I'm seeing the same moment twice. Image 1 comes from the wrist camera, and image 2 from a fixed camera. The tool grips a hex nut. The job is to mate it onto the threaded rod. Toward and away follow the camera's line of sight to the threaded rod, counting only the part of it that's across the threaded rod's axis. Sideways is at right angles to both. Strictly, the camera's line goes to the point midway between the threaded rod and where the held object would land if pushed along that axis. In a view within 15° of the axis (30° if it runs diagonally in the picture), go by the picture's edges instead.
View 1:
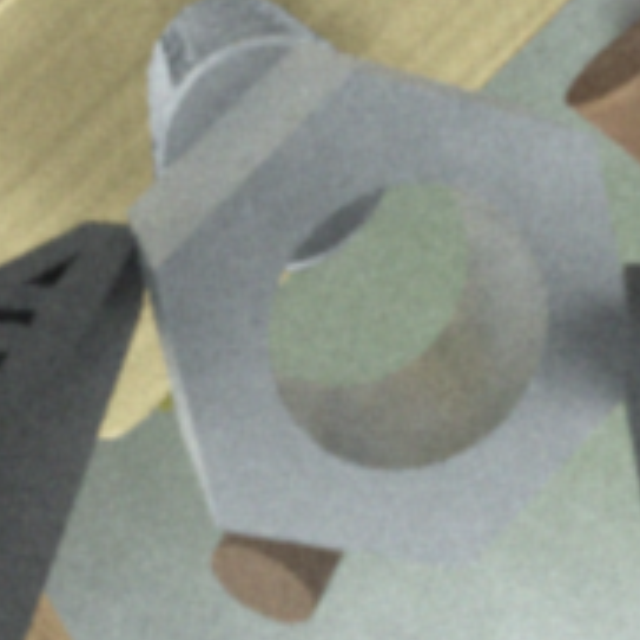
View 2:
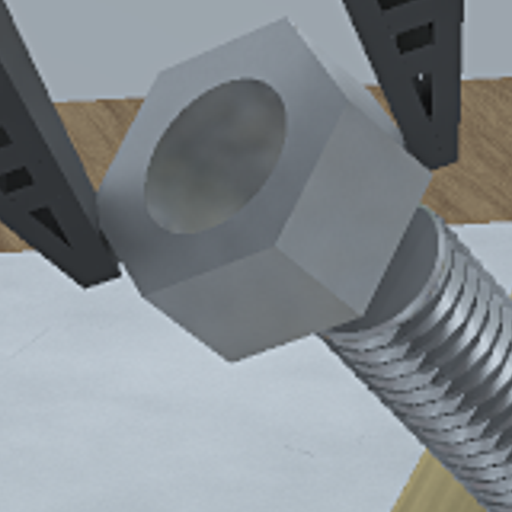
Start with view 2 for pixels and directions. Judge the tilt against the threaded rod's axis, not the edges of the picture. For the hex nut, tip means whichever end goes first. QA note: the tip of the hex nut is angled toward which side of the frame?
Right
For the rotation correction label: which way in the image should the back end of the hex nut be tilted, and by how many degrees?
Right, 6°
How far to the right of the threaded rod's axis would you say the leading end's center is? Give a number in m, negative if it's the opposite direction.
-0.0027
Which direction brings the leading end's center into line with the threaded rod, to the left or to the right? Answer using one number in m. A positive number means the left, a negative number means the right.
-0.0027
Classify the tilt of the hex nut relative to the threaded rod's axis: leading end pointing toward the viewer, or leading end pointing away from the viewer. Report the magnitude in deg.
3° toward
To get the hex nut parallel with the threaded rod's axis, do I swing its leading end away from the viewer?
yes
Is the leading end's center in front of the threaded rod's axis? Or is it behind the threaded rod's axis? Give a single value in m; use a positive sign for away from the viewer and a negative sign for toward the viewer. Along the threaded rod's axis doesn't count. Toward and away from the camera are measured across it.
0.0098
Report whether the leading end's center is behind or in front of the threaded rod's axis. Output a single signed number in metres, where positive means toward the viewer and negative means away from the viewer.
-0.0098
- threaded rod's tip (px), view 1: [276, 155]
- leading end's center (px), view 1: [349, 262]
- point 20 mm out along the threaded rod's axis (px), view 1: [305, 208]
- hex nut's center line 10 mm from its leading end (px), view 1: [383, 298]
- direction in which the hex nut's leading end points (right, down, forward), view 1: [-0.29, -0.09, 0.95]
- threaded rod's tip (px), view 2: [368, 265]
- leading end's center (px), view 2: [301, 227]
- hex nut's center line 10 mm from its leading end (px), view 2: [251, 185]
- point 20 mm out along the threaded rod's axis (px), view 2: [282, 172]
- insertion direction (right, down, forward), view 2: [0.56, 0.49, 0.67]
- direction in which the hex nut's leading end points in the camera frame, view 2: [0.65, 0.45, 0.61]
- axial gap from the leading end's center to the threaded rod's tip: 0.0022 m
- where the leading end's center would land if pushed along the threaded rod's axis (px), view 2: [310, 237]
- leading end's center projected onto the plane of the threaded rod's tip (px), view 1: [345, 256]
